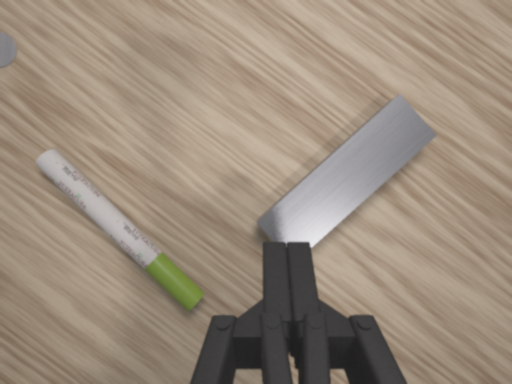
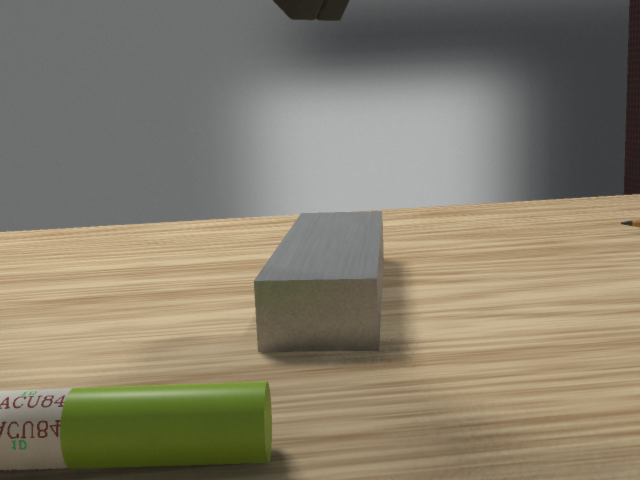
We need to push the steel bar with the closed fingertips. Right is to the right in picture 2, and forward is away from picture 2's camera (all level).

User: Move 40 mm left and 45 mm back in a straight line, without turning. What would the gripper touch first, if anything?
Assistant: Nothing
